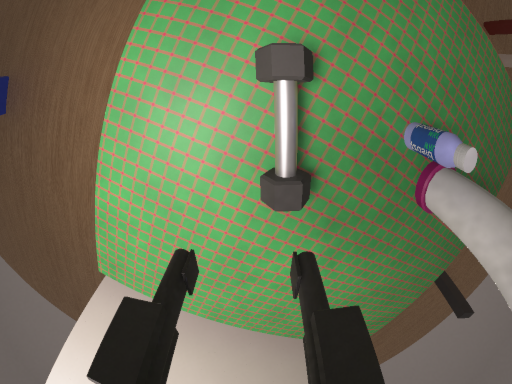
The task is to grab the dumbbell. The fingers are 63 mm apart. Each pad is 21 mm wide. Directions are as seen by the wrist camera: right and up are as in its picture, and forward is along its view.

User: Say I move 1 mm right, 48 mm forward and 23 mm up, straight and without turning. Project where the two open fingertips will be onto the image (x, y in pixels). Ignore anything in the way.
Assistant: (211, 218) and (283, 219)

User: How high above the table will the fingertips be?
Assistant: 92 mm

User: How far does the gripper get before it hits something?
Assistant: All the way

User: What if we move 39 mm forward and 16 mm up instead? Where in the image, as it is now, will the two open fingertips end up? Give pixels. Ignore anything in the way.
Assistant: (208, 228) and (284, 229)

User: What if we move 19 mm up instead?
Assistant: (195, 233) and (292, 235)

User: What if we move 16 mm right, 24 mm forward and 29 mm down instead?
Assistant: (226, 286) and (304, 285)
